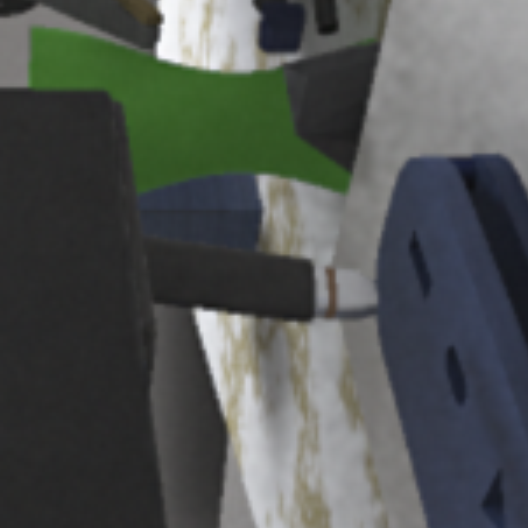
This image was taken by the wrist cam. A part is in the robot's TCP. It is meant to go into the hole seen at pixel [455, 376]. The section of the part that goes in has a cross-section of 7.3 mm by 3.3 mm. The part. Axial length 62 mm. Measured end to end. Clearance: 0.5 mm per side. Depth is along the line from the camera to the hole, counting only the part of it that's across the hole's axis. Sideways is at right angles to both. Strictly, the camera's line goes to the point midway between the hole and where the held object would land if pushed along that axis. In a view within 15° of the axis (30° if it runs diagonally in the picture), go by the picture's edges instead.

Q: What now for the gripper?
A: Tilt the part's rear end 9.1° toward the bottom of the picture, pivoting on its tip. Move the part 10 mm toward the bottom of the picture and 2 mm nearer to the camera. Then guide it straight in.
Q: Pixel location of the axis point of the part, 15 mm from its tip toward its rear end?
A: x=250, y=283
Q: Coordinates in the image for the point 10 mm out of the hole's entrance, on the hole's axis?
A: x=374, y=382
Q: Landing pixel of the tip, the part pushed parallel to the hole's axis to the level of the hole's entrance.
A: x=447, y=293
